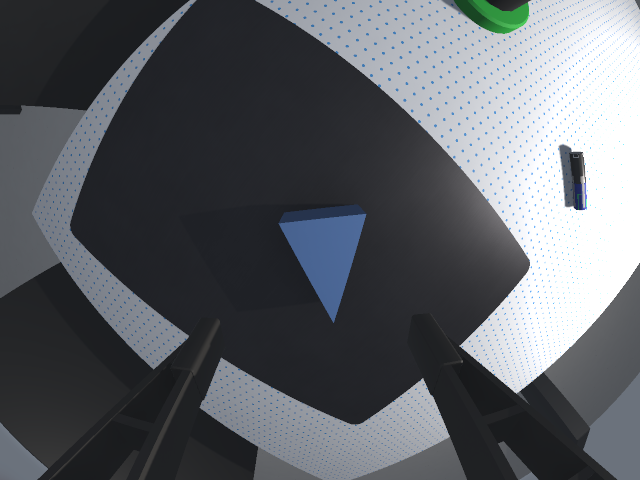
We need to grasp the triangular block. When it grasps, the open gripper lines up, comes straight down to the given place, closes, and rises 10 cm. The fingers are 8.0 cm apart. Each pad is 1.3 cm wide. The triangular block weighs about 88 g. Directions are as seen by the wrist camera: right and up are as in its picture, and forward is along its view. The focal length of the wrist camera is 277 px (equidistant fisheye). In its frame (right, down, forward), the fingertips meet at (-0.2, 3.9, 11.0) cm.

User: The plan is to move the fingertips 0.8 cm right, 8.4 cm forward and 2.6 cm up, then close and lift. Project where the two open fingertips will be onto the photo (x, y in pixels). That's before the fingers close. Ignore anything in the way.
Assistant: (272, 259) and (384, 257)

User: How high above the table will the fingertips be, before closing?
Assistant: 4.1 cm

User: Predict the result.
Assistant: The fingers miss it, and close on air.
